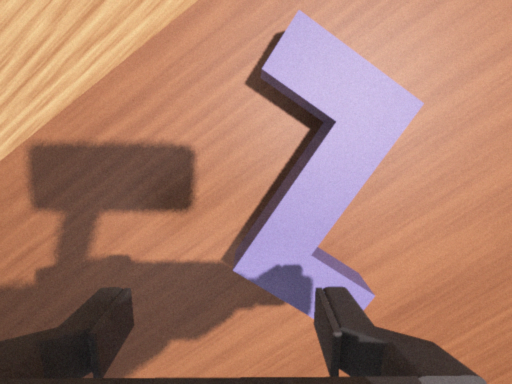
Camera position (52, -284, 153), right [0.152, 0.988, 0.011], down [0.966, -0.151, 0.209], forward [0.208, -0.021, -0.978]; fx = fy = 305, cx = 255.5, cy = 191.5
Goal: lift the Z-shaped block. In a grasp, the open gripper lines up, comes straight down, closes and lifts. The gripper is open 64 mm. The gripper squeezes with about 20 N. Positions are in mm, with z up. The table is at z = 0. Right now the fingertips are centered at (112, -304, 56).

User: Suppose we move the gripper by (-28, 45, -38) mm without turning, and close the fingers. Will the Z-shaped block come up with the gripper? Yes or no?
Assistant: Yes

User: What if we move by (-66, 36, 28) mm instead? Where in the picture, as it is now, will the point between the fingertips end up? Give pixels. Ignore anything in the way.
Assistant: (324, 84)

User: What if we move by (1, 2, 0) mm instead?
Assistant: (229, 306)
